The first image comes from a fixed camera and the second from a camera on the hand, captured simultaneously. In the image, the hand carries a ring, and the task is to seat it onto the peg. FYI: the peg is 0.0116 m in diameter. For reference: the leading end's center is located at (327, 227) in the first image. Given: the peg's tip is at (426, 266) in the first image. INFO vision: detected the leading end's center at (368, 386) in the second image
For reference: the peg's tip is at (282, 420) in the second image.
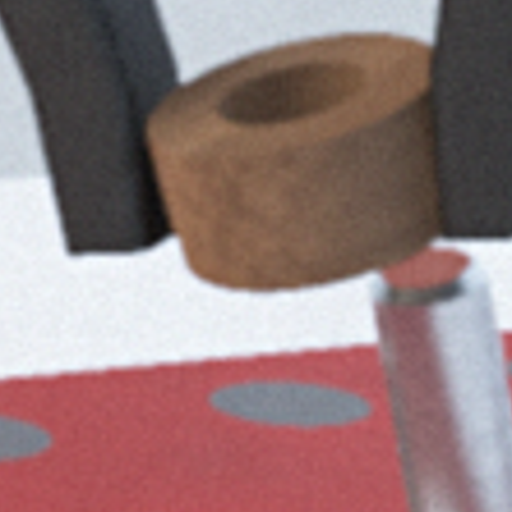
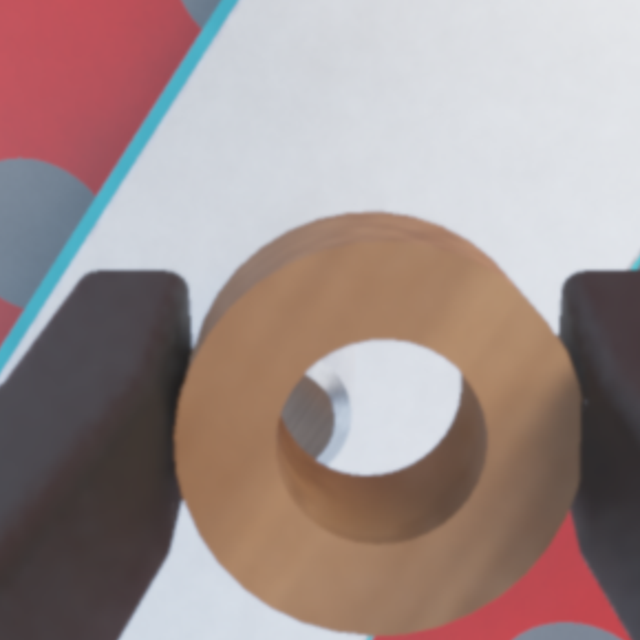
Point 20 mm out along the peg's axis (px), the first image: (392, 75)
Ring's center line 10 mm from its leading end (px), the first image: (302, 131)
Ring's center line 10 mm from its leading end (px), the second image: (377, 425)
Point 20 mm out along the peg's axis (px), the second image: (262, 507)
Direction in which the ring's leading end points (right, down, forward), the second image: [-0.07, -0.17, 0.98]
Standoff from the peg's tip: 7 mm
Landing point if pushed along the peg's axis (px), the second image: (369, 363)
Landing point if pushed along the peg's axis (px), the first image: (340, 292)

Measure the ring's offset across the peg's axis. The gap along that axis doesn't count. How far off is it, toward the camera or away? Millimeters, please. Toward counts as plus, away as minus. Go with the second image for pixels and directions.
+6 mm

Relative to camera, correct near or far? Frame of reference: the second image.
Far

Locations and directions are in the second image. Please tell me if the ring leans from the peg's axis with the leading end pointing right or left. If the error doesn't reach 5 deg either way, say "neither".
neither

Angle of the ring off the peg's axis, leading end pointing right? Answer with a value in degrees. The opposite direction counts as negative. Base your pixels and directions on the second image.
-4

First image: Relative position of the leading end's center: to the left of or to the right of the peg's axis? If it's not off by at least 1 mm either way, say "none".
Left

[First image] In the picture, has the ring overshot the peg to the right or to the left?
It has overshot to the left.
